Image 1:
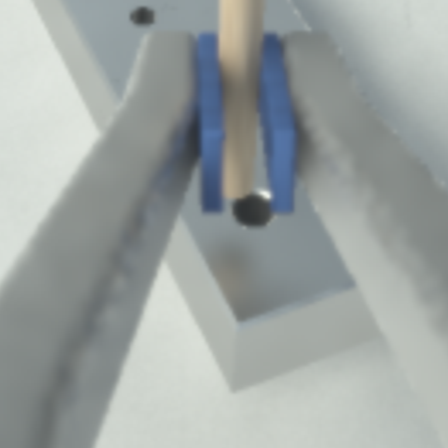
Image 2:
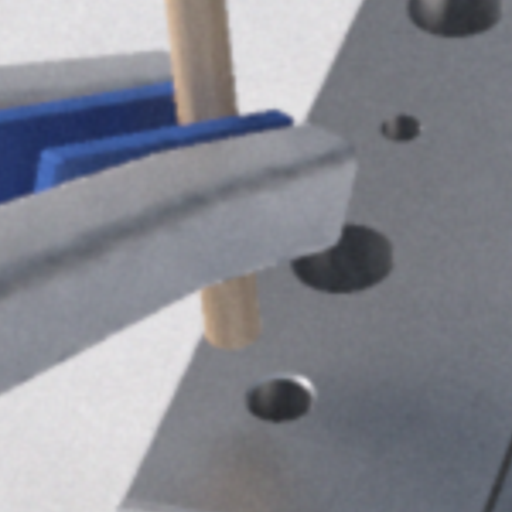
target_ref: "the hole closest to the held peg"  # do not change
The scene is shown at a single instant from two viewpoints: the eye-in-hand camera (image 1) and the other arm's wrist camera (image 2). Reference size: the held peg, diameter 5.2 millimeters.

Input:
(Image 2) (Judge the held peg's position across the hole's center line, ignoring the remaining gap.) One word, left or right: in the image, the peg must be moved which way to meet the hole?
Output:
right
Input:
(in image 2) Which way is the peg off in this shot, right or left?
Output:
It's off to the left.
